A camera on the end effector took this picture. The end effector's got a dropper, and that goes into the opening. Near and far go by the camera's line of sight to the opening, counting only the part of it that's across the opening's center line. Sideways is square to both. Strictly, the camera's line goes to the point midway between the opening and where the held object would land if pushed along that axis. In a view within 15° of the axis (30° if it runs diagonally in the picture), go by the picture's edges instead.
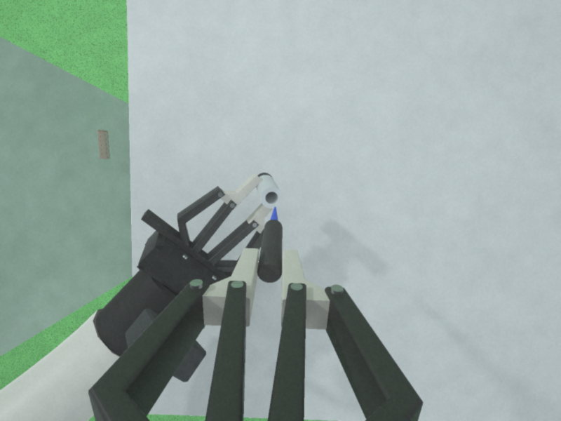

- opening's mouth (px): (271, 197)
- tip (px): (275, 207)
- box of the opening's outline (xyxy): [265, 191, 277, 203]
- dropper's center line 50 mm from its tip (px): (273, 232)
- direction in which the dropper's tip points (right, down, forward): [0.00, -0.34, 0.94]
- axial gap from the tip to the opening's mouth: 26.9 mm
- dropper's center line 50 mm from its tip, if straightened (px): (288, 235)
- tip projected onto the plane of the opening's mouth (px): (270, 196)
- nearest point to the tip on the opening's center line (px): (276, 208)
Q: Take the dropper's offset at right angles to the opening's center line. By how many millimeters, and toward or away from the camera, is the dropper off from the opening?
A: 1.8 mm toward the camera.
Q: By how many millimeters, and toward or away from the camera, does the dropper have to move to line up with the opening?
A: 1.8 mm away from the camera.
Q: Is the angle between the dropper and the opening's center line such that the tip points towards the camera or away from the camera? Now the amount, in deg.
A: away, 7 degrees
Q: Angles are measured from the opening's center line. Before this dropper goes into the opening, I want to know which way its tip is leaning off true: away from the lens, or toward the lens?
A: Away from the lens
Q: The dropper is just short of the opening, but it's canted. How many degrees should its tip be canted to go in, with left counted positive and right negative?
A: +9°
